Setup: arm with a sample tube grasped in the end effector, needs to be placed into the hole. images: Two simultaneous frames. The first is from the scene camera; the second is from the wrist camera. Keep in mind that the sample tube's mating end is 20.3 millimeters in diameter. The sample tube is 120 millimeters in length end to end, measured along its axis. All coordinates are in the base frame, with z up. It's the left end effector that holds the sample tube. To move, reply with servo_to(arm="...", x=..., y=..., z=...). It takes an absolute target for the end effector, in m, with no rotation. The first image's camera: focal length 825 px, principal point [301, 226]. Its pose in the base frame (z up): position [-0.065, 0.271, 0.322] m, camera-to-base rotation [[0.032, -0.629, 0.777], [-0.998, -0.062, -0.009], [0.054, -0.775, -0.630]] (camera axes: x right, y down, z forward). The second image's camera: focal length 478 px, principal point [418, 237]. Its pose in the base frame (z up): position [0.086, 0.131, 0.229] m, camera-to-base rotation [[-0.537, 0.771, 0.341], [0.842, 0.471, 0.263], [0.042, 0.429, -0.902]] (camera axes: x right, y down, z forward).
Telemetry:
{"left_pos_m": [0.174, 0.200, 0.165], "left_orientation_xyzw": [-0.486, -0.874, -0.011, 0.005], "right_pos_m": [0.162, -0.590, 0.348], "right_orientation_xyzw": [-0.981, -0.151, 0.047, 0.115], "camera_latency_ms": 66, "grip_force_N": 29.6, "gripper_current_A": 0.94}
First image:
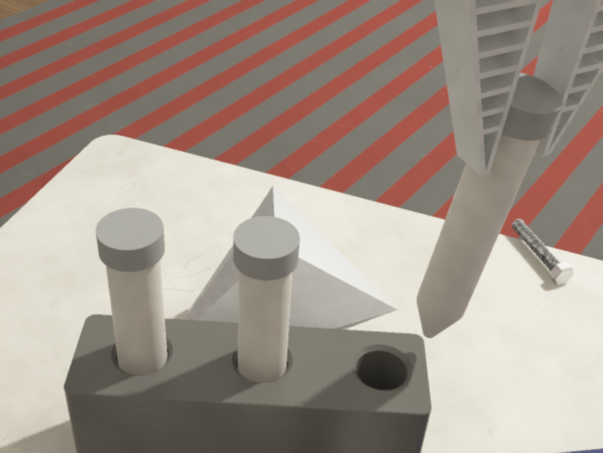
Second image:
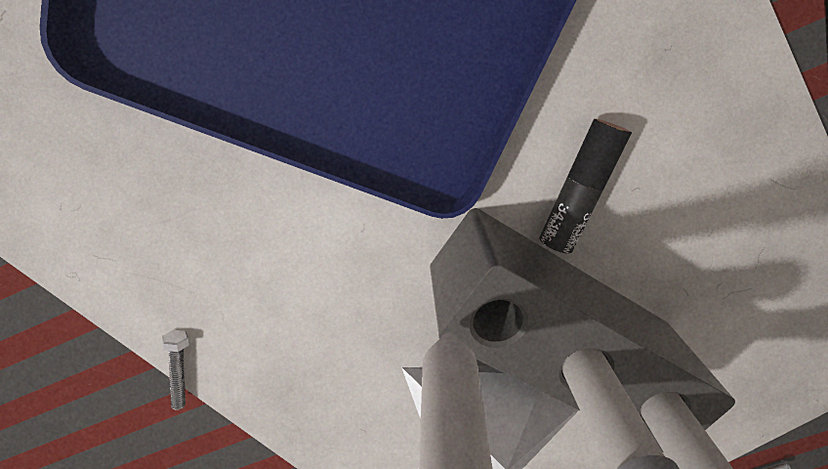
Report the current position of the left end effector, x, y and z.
[0.174, 0.200, 0.165]
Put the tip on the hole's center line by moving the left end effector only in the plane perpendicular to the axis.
servo_to(arm="left", x=0.162, y=0.219, z=0.165)
